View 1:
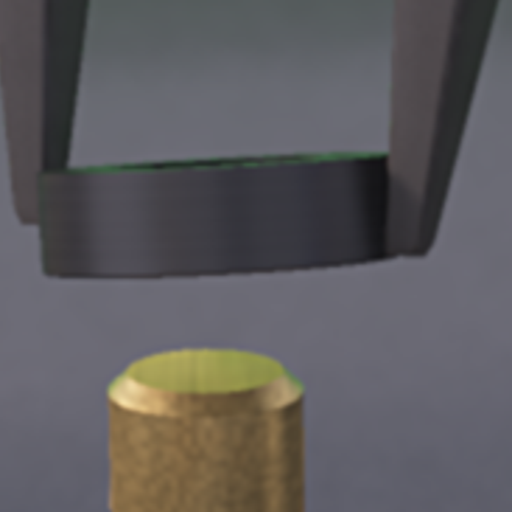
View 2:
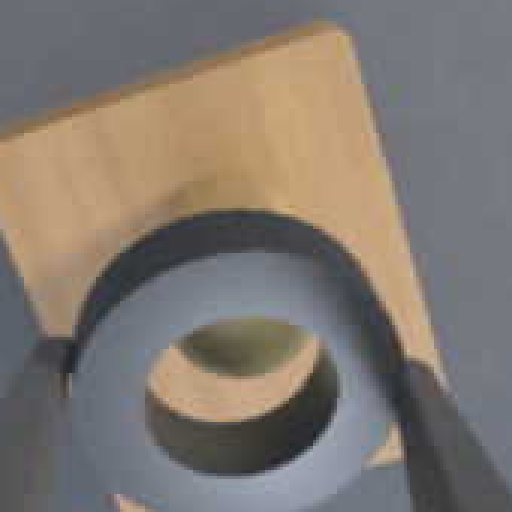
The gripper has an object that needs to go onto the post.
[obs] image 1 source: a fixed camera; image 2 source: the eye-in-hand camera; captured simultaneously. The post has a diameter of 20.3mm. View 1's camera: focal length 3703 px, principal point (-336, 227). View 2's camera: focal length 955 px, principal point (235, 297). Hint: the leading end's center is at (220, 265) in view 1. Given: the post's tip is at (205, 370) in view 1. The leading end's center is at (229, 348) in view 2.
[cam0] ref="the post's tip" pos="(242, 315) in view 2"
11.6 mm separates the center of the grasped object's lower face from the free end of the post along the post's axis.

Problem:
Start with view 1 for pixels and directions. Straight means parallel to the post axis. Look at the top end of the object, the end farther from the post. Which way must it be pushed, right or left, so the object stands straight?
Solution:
Right
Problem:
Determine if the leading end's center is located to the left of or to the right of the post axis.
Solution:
Right
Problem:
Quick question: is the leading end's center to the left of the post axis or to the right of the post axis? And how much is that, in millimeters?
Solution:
1.9 mm right
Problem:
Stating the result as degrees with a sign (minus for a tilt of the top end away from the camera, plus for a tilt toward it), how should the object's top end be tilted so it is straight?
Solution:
+11°
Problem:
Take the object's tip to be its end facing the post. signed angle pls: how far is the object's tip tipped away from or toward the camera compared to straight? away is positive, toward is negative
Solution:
-11°
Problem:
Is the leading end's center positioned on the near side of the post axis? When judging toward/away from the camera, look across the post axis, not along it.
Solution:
Yes
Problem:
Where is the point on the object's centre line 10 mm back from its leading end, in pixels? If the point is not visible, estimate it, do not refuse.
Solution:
(215, 168)
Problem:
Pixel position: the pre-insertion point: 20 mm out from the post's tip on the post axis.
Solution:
(201, 184)
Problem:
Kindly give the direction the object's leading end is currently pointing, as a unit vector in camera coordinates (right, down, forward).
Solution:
[0.06, 1.00, 0.04]
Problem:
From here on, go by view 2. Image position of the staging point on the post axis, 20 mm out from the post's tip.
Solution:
(251, 380)
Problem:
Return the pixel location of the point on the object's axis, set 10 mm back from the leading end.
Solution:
(241, 397)
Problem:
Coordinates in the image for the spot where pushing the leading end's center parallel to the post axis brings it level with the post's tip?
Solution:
(226, 313)
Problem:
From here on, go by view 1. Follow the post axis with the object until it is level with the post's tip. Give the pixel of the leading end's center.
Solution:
(222, 373)
